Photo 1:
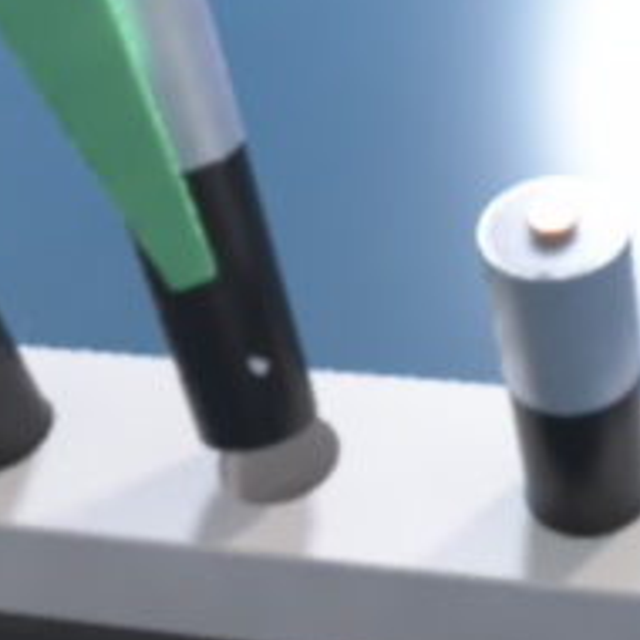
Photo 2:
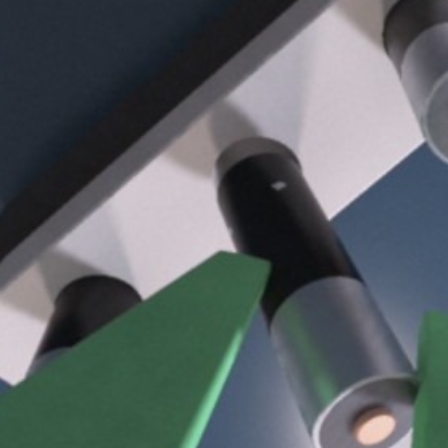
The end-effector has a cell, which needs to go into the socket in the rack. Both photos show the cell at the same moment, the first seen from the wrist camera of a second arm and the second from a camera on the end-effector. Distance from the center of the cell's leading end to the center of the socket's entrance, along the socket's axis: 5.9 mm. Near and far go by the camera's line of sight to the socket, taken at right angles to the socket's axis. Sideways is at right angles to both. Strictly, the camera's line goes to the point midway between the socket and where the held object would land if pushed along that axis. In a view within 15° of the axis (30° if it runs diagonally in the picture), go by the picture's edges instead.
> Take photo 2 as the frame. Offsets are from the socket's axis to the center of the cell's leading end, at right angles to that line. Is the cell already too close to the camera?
Yes
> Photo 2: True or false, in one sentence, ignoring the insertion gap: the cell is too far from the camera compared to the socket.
False, it is not too far from the camera.
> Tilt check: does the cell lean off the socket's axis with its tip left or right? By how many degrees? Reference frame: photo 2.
left, 16 deg
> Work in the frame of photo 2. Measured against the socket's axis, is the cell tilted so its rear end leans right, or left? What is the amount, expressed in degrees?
right, 16 deg
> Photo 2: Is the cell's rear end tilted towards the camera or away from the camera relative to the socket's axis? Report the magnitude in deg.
away, 7 deg
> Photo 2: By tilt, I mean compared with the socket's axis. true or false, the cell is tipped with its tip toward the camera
true
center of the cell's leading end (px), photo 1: (259, 423)
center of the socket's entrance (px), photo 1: (278, 457)
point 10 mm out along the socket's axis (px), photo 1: (256, 397)
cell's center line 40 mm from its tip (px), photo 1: (151, 74)
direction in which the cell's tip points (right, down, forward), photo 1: [0.16, 0.80, 0.58]
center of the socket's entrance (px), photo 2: (258, 177)
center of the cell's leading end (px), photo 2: (260, 189)
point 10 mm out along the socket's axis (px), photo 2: (256, 204)
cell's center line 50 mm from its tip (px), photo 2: (372, 421)
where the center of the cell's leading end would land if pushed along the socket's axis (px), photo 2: (261, 174)
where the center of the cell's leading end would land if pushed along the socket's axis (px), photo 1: (272, 457)
